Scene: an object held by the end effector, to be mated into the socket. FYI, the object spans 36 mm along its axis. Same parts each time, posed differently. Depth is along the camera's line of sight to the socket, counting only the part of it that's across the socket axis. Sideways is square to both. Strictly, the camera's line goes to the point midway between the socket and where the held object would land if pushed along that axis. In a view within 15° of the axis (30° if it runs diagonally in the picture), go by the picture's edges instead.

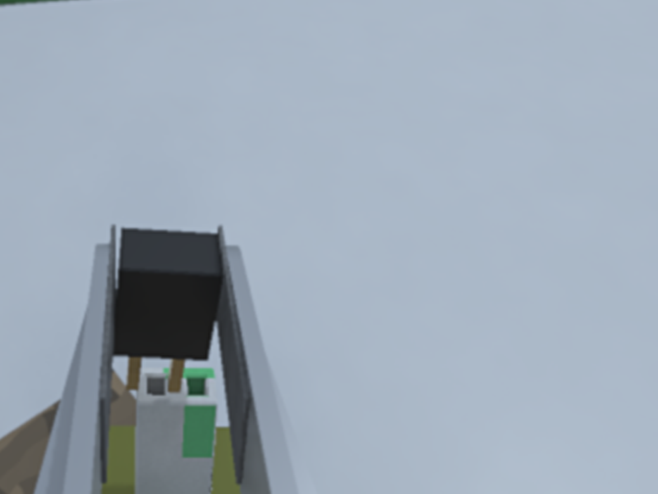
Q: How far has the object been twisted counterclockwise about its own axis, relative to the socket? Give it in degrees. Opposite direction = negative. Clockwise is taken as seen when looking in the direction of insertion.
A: 0

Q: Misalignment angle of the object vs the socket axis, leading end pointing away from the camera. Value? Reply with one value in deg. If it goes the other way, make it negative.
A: 4

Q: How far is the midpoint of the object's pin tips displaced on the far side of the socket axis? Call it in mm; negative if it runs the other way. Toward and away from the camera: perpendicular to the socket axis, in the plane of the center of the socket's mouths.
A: -2.9

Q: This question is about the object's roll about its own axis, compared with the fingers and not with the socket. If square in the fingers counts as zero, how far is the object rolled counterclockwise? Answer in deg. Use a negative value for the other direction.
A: 0
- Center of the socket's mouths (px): [176, 384]

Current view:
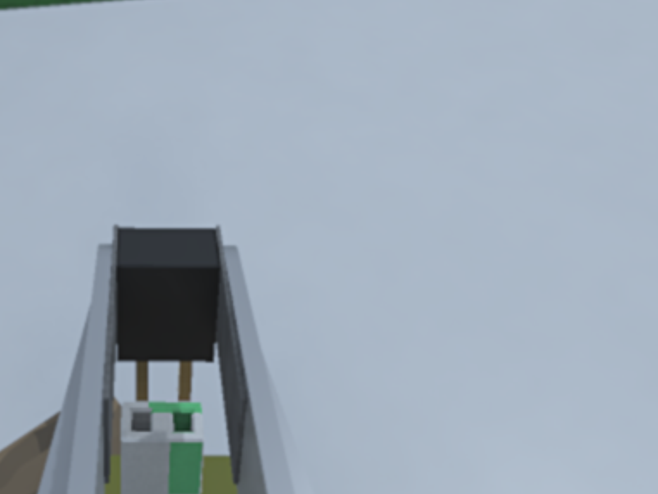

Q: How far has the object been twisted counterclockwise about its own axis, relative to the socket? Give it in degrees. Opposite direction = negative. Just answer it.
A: 0

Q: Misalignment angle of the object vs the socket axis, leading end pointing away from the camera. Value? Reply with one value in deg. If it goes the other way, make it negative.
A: 0

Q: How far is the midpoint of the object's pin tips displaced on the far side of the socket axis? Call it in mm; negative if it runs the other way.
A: 0.0

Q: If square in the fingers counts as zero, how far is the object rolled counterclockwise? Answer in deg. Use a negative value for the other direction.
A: 0
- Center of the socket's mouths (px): [162, 420]

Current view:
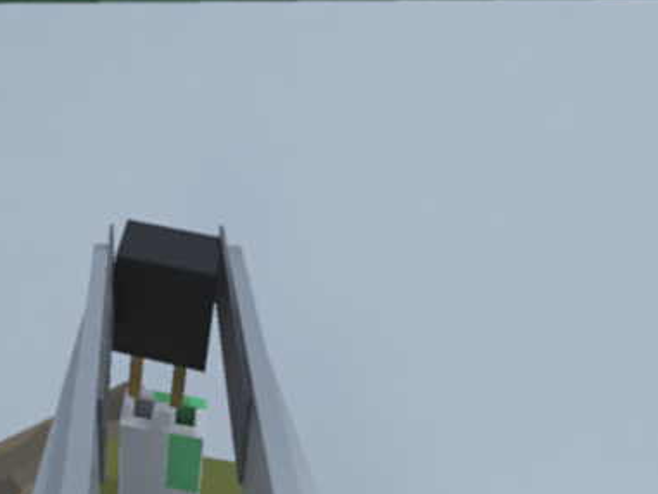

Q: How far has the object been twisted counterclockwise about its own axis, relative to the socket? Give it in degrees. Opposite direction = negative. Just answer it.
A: -3

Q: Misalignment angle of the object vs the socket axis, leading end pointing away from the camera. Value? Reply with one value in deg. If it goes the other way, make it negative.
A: -1

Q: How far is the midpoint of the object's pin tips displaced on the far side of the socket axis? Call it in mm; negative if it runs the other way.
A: 0.2

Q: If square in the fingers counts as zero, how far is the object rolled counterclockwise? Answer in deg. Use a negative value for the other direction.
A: -12
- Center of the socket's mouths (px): [164, 410]

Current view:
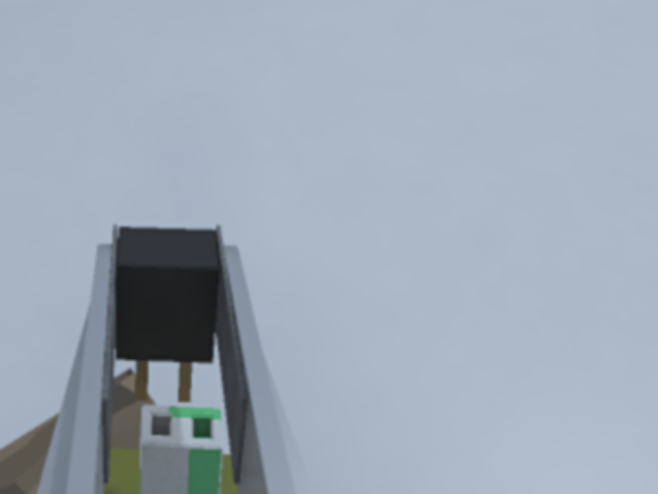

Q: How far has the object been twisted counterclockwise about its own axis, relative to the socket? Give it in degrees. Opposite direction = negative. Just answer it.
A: 1

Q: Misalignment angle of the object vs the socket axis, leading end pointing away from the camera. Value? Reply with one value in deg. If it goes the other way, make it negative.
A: -2

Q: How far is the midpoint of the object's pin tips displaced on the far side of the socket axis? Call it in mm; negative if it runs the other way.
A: -0.4

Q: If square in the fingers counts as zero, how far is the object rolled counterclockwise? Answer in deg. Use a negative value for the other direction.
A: -2
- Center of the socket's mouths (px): [181, 425]

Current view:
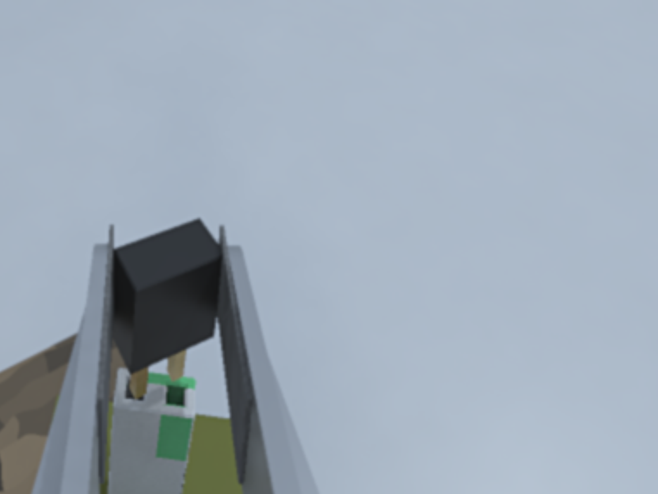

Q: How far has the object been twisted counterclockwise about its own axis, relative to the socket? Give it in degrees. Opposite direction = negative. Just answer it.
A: 32

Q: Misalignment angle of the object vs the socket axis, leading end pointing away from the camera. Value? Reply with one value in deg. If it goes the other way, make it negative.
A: -1

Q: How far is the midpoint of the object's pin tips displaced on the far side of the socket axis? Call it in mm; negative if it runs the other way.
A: -0.6

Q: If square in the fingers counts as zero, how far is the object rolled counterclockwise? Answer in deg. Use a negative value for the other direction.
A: 26
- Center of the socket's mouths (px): [155, 391]

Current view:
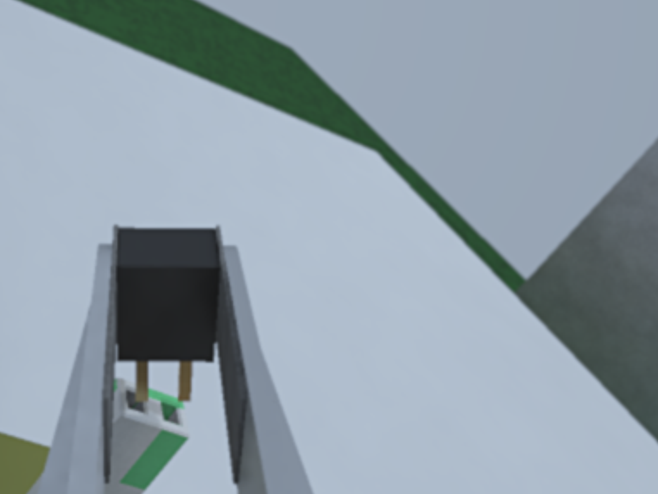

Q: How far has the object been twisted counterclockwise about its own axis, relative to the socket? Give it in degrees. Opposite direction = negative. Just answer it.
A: -8

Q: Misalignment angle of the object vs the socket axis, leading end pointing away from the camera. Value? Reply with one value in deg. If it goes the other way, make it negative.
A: 24

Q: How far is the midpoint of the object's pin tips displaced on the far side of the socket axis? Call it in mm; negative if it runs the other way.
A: -0.1

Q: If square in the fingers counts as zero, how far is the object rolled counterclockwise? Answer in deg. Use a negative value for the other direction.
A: 0
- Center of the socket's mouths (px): [154, 405]

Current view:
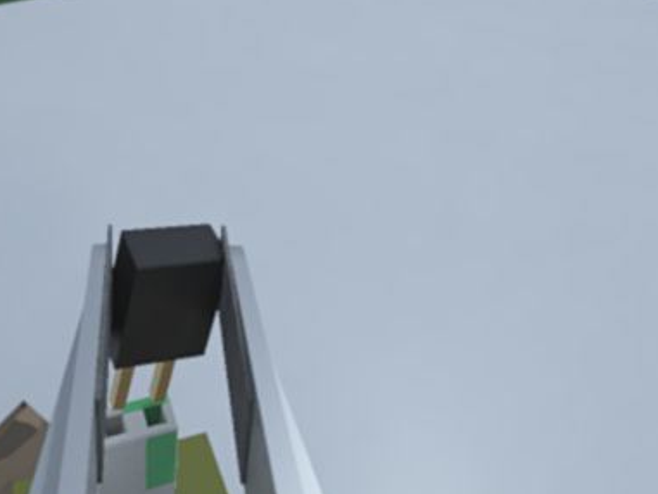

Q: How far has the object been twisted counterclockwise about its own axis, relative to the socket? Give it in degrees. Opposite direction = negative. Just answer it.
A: 4

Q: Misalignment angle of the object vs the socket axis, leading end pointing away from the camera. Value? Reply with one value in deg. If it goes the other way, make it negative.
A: -3

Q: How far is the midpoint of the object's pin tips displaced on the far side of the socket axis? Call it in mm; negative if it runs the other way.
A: -1.8

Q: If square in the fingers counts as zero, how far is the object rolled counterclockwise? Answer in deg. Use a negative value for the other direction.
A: 19
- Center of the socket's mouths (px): [134, 418]

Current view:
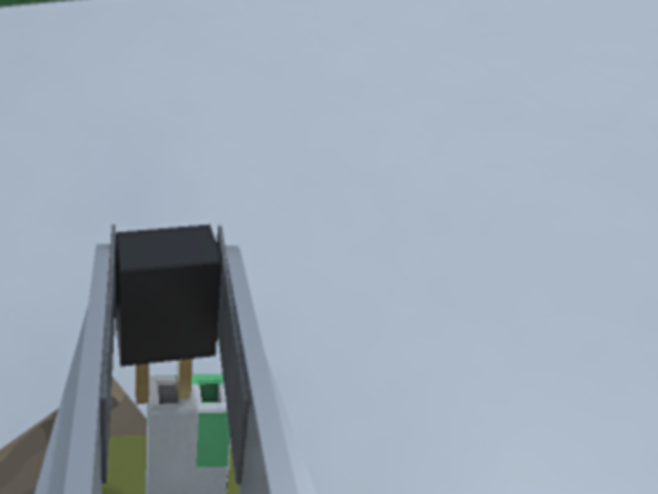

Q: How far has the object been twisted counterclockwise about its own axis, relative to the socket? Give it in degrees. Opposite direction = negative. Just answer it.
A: 6

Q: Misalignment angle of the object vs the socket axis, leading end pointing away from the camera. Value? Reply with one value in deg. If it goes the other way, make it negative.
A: 0

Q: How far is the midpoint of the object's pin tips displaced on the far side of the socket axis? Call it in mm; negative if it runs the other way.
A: -1.3

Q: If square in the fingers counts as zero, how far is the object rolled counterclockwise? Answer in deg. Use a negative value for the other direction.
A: 7
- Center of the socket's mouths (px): [189, 391]
